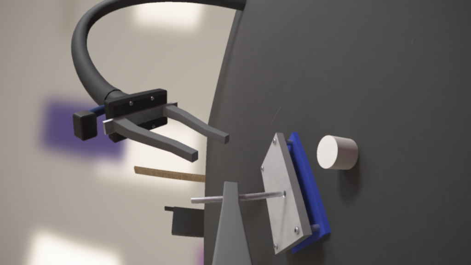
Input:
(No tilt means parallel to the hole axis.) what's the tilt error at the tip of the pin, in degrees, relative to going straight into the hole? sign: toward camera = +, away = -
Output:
+8°
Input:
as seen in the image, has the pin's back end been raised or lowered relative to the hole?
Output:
it's been lowered.
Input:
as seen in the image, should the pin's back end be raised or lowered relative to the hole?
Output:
it should be raised.
